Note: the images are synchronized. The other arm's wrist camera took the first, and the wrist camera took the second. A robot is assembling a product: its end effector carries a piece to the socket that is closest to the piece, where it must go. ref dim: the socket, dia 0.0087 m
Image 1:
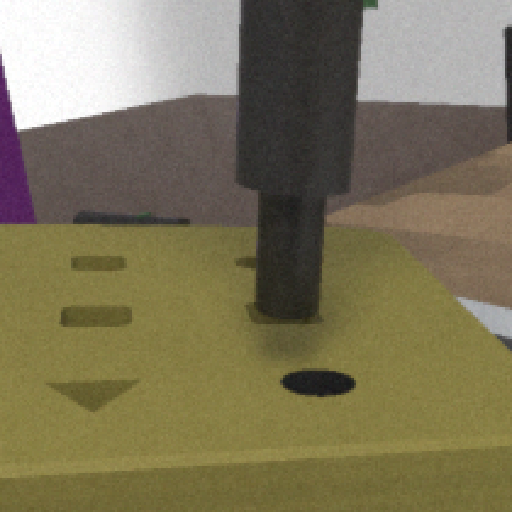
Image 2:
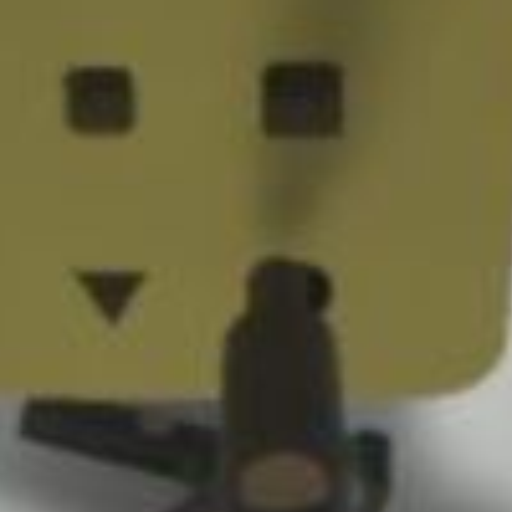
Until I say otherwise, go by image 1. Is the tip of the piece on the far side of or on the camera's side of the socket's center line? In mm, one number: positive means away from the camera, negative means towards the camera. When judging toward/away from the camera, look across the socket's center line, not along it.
4.9

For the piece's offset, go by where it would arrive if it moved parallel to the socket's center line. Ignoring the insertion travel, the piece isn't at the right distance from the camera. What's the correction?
Bring it closer to the camera.

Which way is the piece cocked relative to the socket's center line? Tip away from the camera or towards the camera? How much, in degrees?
Away, 2°

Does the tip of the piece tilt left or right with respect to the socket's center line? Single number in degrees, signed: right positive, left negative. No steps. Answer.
-1
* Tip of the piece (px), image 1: [286, 308]
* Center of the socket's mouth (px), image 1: [318, 382]
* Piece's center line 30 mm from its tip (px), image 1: [300, 45]
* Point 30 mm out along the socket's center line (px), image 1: [329, 121]
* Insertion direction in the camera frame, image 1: [-0.08, 0.94, 0.33]
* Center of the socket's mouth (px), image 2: [300, 291]
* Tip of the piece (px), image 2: [277, 281]
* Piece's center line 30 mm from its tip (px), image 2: [283, 433]
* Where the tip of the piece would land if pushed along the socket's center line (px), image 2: [277, 253]
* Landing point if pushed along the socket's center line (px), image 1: [285, 366]
